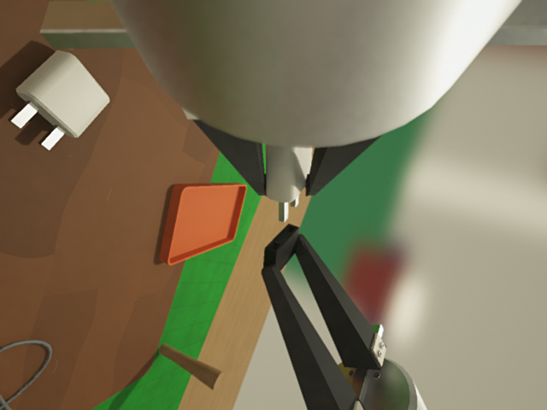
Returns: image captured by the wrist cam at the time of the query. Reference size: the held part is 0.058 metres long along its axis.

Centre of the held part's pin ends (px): (288, 212)
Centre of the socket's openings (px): (283, 236)
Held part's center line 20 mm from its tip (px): (289, 185)
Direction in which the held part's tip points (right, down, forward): [0.01, 0.88, 0.47]
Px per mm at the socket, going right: 1.5
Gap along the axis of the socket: 7 mm
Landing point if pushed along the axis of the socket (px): (288, 220)
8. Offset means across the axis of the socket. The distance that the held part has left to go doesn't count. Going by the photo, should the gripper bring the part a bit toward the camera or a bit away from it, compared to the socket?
A bit toward the camera, 20 mm.
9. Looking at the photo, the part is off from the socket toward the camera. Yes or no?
No
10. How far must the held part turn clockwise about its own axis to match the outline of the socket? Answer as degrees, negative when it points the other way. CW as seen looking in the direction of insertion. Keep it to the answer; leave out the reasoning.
6
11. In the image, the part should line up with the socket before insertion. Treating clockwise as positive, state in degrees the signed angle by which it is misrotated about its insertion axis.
-6°
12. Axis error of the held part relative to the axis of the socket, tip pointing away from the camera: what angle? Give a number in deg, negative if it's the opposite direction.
-2
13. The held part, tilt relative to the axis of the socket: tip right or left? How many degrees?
5° right
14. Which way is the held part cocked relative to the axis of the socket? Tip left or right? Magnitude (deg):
5° right
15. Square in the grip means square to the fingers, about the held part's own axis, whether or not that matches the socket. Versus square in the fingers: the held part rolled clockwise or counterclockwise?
Clockwise
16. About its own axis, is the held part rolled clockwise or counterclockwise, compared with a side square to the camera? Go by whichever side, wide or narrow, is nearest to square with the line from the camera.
Clockwise
